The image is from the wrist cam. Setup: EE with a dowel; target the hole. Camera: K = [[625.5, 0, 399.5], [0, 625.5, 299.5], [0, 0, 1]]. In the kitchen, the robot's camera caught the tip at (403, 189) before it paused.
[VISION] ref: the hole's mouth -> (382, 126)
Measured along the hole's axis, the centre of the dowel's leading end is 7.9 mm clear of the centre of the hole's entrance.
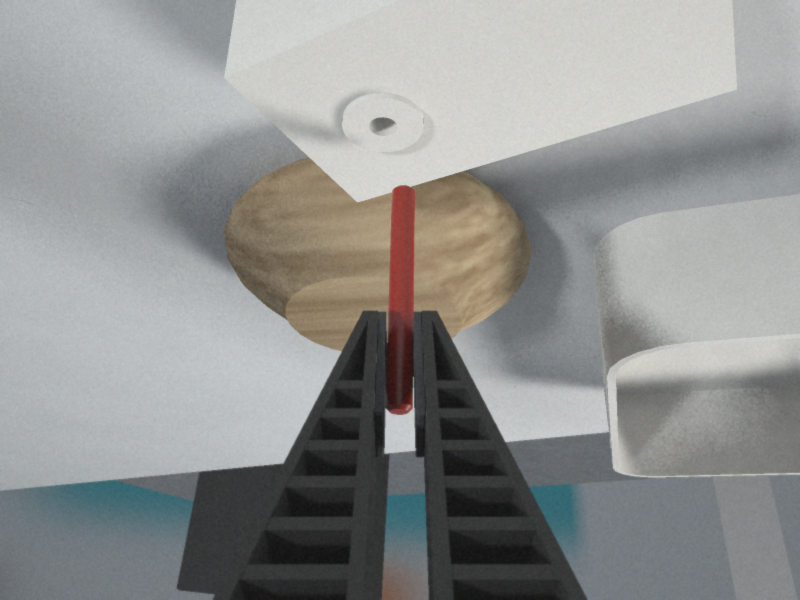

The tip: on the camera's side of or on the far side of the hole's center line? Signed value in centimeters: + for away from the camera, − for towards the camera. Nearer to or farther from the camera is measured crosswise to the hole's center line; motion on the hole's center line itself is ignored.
0.9
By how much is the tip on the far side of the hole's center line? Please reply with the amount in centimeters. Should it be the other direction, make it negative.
0.9
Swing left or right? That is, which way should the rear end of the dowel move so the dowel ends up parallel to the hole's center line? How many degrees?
right, 1 deg
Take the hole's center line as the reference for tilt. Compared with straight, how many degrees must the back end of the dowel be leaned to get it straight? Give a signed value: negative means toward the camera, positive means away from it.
+3°
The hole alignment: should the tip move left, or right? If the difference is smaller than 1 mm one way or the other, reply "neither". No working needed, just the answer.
left
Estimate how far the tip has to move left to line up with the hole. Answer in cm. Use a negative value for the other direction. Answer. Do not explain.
0.4
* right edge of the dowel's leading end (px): (411, 189)
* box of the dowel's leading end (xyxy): [395, 184, 411, 194]
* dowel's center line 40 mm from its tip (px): (399, 389)
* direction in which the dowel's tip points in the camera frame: [0.02, -0.89, 0.46]
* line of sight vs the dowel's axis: 52 deg
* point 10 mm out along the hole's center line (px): (382, 171)
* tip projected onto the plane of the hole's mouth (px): (403, 155)
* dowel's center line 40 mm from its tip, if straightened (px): (402, 393)
